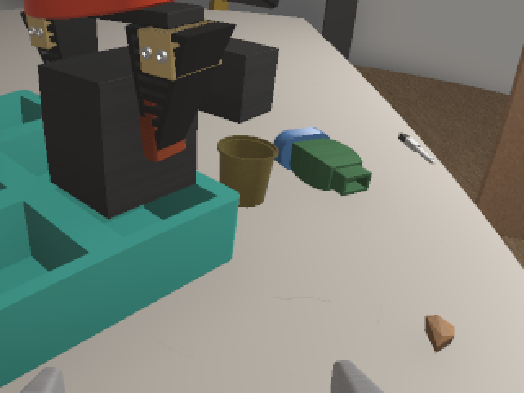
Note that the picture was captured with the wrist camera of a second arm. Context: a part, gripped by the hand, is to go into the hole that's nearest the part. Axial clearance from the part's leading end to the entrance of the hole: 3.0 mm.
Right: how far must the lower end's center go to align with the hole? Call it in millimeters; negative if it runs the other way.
6.3
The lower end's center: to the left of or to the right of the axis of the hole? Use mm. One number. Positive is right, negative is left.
-6.3
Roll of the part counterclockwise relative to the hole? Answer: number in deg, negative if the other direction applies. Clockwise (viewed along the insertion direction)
-0.9
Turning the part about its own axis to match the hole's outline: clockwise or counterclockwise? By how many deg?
Counterclockwise, 0.9 degrees
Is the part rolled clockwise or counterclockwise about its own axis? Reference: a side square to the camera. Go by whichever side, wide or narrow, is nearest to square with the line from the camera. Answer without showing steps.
Counterclockwise
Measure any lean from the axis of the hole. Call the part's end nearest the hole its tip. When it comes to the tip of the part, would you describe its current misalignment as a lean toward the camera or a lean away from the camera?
Toward
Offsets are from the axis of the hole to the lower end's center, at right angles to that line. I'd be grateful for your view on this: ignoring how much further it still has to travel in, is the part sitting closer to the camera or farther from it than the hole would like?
farther
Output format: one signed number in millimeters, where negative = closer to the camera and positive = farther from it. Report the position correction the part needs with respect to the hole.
-4.1
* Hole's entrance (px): (134,191)
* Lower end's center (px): (121,182)
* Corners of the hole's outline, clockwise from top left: (53,188), (143,156), (218,196), (123,237)
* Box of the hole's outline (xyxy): [53, 156, 218, 237]
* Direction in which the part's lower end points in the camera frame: [-0.02, 0.79, 0.62]
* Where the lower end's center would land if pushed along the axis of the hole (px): (121,187)
